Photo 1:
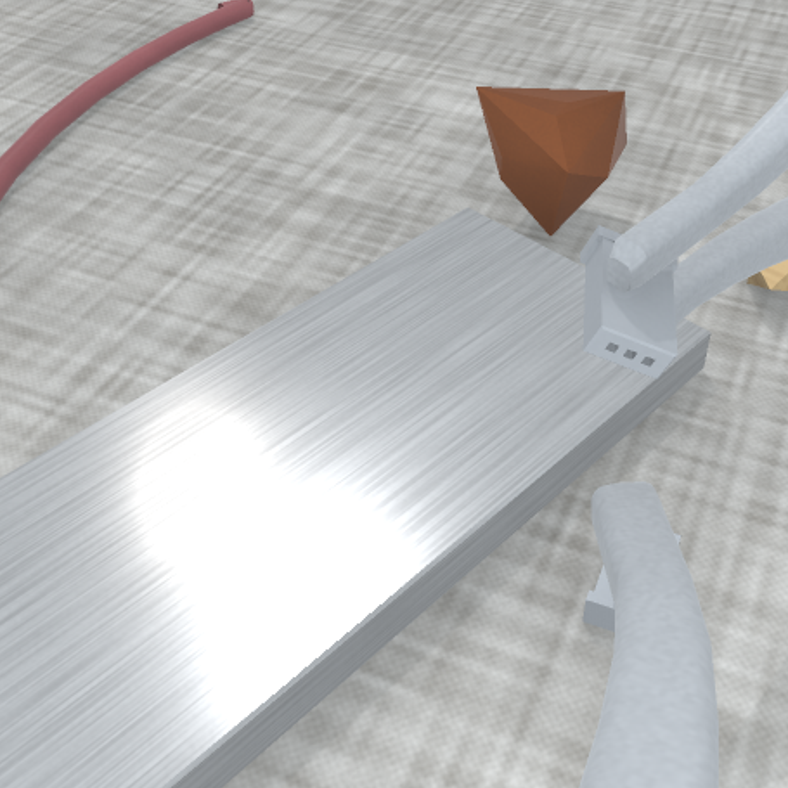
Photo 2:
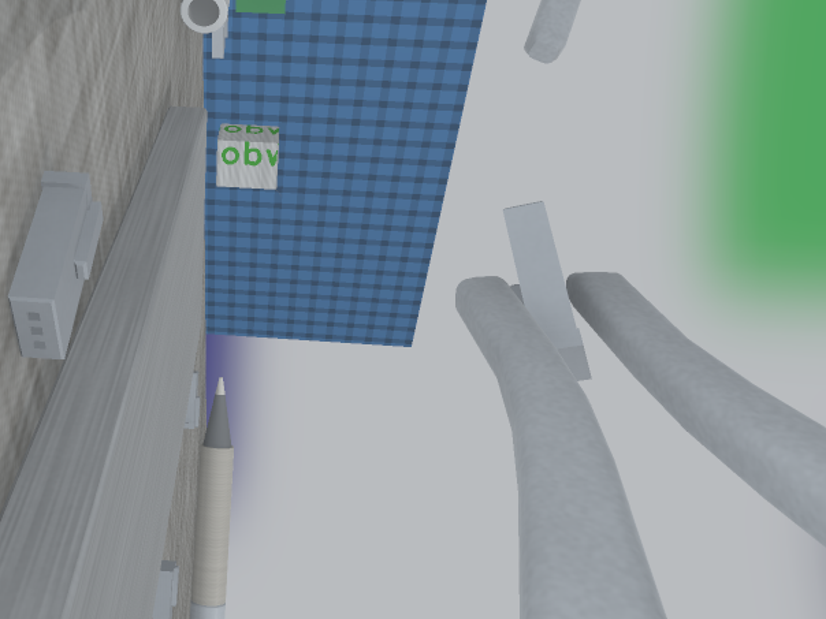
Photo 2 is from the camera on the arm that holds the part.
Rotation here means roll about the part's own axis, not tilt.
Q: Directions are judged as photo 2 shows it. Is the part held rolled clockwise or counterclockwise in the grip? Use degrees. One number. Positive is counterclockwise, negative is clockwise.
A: 22
